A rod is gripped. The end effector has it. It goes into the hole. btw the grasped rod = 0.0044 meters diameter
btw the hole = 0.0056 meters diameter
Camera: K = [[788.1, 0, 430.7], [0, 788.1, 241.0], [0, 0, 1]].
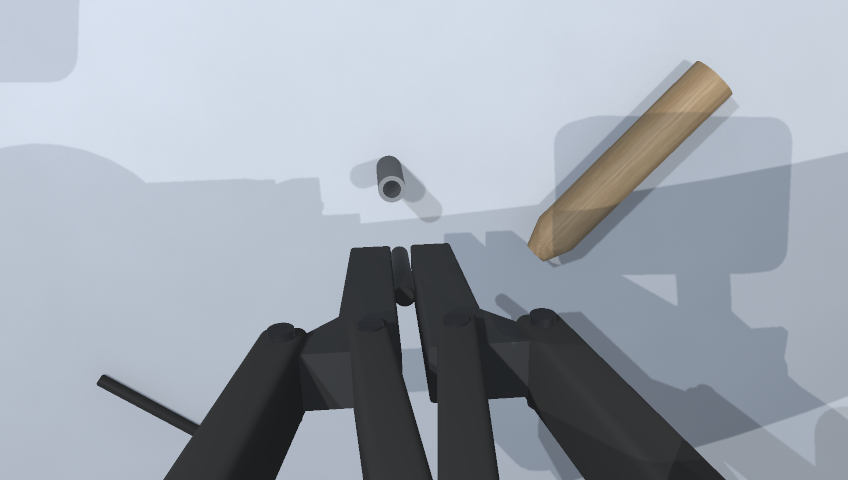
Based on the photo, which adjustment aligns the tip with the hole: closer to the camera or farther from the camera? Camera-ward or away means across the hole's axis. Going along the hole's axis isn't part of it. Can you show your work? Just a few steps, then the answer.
Tip at (399, 254), hole at (391, 189)
Gap along the axis ≈ 43.1 mm
Pushed straight in, it lands at (392, 205)
Its miss has a component of 15.8 px farther from the camera
Scale that way ≈ 3.09 px/mm
Offset = 15.8 / 3.09 = 5.1 mm
=> Closer
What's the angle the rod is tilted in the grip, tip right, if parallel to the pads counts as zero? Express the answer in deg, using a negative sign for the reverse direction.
+1
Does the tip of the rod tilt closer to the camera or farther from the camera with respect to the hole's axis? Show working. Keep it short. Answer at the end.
If it were straight, the rod would be seen about 21° from end-on
It's seen about 11° from end-on
Its rear end leans 21 - 11 = 10° closer to the camera, so its tip points farther from the camera
=> Farther
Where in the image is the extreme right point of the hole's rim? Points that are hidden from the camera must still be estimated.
(400, 188)
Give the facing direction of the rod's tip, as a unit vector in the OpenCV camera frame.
[-0.06, -0.17, 0.98]
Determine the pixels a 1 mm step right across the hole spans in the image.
3.2
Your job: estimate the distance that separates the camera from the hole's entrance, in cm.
24.5 cm
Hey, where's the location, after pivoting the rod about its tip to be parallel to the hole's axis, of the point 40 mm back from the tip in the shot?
(408, 321)
